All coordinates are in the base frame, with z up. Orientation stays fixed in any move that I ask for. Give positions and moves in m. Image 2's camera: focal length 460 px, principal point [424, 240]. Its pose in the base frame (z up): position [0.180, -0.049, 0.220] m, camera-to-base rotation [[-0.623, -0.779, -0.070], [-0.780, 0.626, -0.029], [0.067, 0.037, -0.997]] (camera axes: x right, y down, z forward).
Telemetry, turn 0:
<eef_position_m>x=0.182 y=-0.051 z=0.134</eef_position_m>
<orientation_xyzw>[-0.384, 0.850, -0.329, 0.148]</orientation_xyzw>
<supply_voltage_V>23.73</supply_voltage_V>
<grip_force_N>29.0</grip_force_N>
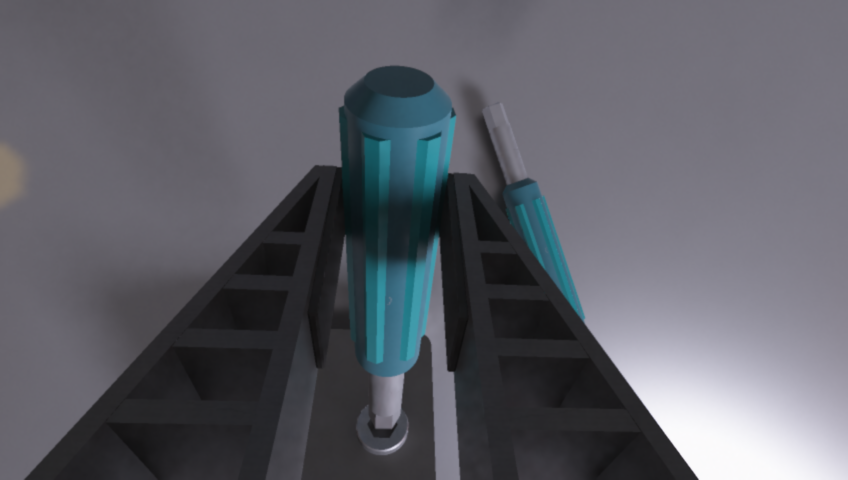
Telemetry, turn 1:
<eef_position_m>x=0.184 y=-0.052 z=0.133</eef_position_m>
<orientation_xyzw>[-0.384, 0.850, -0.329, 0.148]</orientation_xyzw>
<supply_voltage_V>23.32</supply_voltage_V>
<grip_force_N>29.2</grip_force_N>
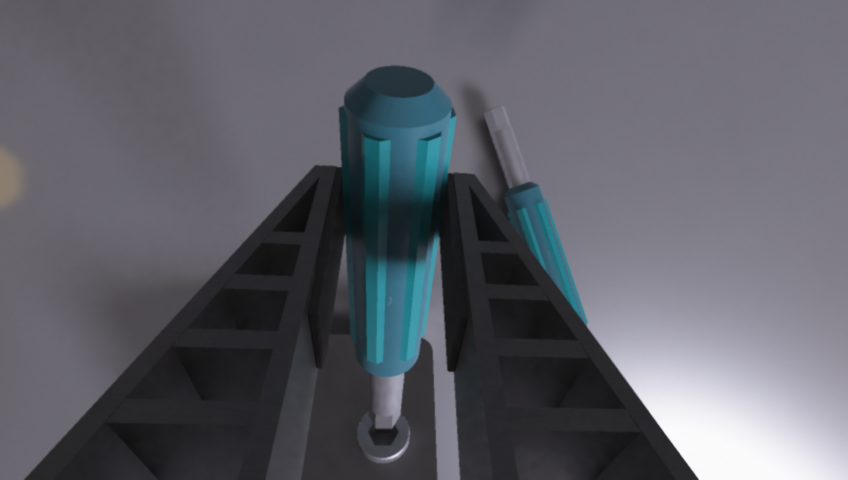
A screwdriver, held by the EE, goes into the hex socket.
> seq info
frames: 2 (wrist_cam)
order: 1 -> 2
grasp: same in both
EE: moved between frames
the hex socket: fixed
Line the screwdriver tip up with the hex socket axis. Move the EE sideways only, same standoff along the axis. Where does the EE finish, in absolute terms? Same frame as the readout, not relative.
x=0.185 y=-0.053 z=0.131
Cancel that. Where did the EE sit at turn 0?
x=0.182 y=-0.051 z=0.134
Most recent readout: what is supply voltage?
23.32 V
